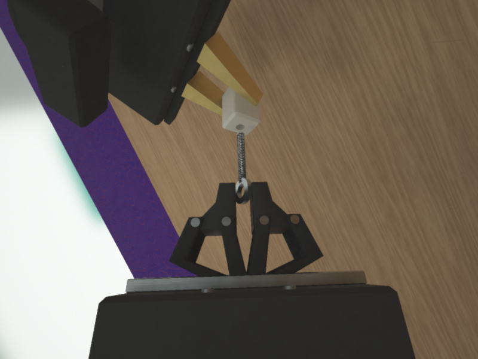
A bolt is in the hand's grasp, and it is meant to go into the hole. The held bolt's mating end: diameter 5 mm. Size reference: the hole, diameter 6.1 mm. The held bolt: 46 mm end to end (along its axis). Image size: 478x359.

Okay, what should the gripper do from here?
It's lined up and straight, so slide it straight in.
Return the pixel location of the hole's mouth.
(240,127)
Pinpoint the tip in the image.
(240,133)
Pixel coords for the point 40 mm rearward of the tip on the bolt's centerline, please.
(243,192)
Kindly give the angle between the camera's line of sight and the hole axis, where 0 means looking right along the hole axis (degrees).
54°
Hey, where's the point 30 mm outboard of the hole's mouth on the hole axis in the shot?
(242,169)
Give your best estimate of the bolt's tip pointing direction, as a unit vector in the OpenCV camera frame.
[-0.03, -0.92, 0.39]
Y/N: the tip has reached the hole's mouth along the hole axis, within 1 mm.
No
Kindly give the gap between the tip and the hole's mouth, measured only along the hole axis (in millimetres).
5 mm
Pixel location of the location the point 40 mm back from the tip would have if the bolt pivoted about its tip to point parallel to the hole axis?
(243,192)
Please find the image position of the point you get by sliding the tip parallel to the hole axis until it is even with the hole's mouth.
(240,127)
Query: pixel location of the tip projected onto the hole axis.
(240,133)
